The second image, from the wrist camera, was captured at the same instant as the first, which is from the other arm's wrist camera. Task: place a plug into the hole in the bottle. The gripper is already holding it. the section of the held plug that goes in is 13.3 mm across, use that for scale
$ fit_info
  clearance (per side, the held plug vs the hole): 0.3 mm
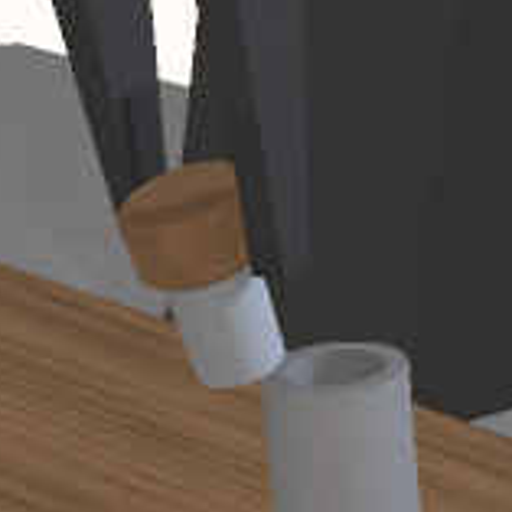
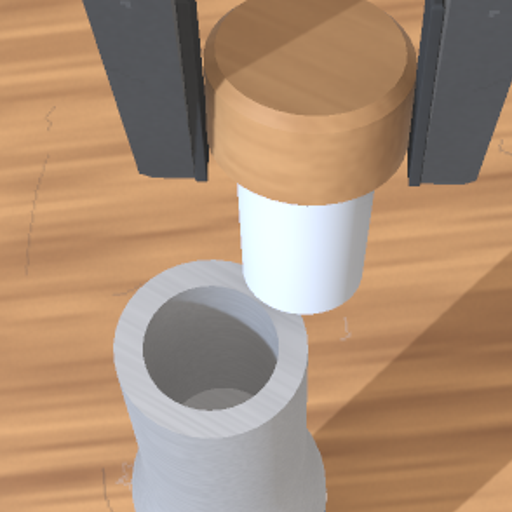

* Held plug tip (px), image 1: (240, 363)
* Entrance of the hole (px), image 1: (333, 367)
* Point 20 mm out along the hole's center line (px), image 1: (320, 226)
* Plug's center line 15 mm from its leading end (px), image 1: (208, 269)
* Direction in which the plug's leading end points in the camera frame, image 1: [0.33, 0.81, 0.49]
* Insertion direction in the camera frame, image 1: [0.14, 0.92, 0.38]
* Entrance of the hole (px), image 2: (210, 347)
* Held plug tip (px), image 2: (302, 268)
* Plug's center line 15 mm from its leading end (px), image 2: (307, 155)
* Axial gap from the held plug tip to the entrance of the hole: 1.7 mm
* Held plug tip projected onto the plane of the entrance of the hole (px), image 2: (302, 276)
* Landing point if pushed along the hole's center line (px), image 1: (242, 374)
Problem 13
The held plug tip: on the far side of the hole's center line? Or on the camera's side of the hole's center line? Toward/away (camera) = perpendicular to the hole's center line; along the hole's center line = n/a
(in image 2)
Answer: Far side
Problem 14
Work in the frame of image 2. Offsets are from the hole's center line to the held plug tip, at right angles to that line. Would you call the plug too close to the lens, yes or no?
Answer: No
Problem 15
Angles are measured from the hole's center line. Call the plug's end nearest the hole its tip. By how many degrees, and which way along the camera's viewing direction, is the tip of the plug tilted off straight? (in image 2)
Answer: 14° toward the camera
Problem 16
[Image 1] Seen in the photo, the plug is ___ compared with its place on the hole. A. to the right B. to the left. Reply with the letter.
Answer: B
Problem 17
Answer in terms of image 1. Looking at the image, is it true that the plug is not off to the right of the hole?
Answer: Yes
